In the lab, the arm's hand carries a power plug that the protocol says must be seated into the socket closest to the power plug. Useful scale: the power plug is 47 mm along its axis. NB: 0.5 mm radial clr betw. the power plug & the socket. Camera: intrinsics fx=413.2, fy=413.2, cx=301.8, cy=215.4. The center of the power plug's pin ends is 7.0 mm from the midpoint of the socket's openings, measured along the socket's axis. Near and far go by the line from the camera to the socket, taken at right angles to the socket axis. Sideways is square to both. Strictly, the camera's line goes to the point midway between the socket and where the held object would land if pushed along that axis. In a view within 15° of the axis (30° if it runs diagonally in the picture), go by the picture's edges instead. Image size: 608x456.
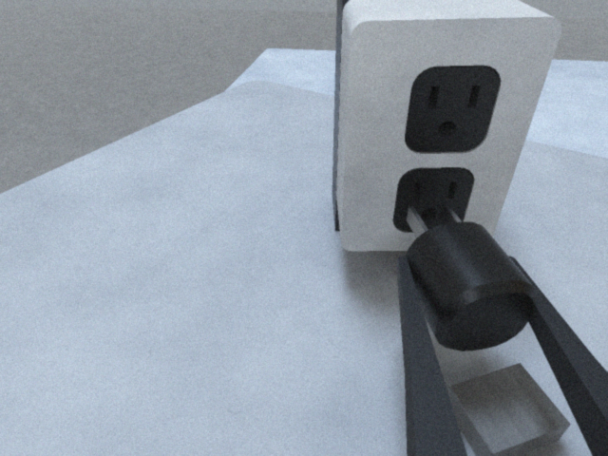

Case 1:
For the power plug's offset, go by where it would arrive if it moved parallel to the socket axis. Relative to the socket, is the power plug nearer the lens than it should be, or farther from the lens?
Farther
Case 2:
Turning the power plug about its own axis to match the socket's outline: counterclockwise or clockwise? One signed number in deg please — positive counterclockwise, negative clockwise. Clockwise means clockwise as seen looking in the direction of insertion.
1
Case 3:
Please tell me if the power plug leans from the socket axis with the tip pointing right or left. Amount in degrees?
9° left
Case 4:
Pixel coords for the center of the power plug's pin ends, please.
(423, 222)
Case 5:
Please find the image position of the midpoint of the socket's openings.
(432, 202)
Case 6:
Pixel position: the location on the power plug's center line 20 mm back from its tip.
(447, 258)
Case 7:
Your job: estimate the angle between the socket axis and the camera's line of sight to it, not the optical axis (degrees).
39
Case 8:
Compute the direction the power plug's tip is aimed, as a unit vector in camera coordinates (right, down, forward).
[-0.16, -0.59, 0.79]
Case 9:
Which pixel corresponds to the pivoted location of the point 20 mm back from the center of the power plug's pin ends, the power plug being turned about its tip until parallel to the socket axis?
(437, 259)
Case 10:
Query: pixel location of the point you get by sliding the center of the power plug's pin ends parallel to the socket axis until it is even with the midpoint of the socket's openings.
(419, 210)
